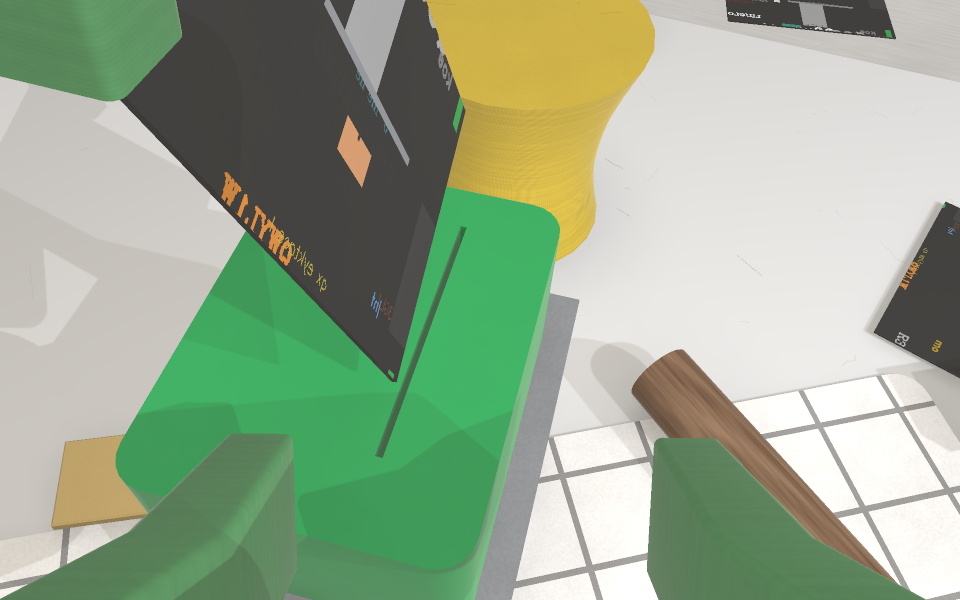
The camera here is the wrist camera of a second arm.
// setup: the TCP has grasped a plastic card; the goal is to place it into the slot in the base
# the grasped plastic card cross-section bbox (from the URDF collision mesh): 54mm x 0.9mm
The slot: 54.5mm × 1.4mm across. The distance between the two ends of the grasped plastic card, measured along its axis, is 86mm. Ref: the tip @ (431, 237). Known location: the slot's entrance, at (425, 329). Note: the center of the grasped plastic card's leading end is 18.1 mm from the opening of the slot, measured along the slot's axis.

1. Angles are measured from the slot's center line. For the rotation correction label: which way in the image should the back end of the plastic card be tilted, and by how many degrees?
Right, 14°
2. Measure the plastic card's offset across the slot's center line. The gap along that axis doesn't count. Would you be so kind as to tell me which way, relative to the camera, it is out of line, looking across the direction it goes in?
Away from the camera
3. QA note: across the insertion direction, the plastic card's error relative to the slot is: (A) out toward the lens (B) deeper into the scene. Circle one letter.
B
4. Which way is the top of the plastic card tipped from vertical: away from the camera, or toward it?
toward
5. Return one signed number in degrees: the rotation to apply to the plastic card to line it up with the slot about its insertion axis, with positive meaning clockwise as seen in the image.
2
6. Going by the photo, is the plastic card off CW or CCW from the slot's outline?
It's off 2° CCW.
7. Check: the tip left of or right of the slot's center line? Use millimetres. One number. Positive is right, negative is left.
+1.5
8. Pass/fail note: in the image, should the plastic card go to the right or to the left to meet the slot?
To the left
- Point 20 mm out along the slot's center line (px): (423, 261)
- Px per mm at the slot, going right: 5.3
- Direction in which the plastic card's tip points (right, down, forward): [0.20, 0.41, 0.89]
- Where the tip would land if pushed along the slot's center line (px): (432, 299)
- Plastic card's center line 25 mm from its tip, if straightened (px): (429, 127)
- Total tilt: 19 degrees
